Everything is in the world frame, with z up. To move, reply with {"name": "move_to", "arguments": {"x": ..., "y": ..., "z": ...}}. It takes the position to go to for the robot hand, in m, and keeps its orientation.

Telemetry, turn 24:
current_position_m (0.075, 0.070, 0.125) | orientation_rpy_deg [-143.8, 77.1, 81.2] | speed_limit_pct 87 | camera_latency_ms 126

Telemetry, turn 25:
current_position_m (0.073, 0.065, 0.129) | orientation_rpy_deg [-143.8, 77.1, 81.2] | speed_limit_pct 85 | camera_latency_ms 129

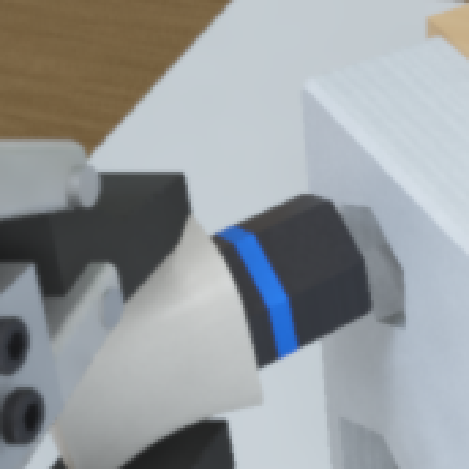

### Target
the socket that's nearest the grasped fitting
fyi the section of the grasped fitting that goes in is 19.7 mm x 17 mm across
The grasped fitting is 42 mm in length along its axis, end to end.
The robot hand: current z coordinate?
0.129
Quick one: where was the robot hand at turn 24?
(0.075, 0.070, 0.125)
